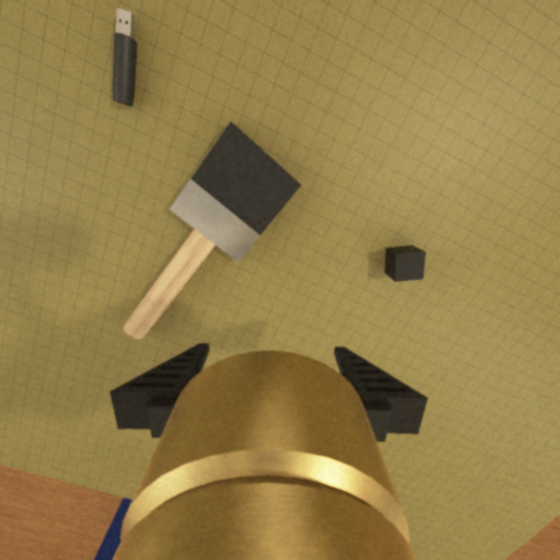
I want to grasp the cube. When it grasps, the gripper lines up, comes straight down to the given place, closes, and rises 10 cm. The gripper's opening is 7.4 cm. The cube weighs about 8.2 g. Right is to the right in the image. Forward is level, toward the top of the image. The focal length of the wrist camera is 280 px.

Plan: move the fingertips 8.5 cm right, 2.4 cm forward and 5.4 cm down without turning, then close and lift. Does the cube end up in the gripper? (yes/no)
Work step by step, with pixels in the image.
Open fingertips: [337, 278] and [435, 281]
Their height above the table: 1.6 cm
Way in: clear.
The fingers overlap it by 0.5 cm from their tips.
They only catch its edge, so the first finger pushes it aside.
Answer: no

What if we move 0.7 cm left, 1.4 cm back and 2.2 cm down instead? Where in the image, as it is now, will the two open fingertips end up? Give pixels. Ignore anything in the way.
[208, 345] and [316, 347]

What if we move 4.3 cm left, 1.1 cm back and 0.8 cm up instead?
[133, 370] and [261, 373]
